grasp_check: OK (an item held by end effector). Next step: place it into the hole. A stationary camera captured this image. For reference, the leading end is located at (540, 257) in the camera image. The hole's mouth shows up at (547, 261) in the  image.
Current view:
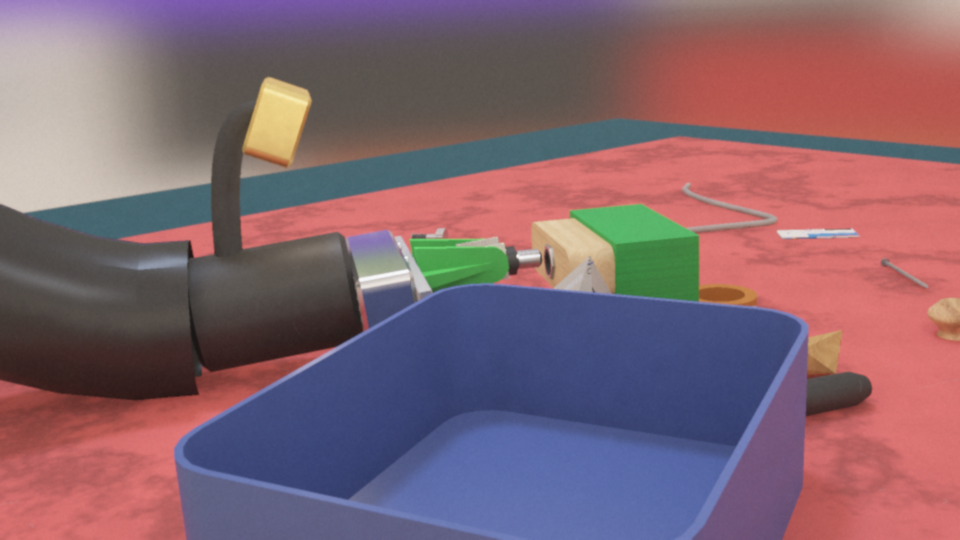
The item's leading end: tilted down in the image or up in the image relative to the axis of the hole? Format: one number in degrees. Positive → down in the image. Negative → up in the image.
0.0
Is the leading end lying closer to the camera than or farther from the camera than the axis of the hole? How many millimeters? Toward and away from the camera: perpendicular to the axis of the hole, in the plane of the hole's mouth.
Can't tell exactly from this view: probably between 2.0 mm closer and 8.0 mm farther. I'd look again from closer, or from another side.
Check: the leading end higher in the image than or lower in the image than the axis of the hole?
Higher
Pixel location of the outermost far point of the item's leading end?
(539, 258)
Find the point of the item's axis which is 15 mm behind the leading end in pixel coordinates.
(512, 260)
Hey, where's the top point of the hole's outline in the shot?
(546, 252)
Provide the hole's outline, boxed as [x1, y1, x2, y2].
[545, 252, 550, 271]
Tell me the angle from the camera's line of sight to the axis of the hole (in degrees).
76.5 degrees
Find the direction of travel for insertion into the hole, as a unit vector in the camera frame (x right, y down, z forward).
[0.98, -0.10, 0.17]
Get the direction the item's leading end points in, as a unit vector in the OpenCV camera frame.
[0.98, -0.10, 0.17]
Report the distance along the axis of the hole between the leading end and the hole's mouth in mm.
3.4 mm
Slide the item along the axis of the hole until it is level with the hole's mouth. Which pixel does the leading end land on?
(547, 257)
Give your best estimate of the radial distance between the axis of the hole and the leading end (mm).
2.5 mm
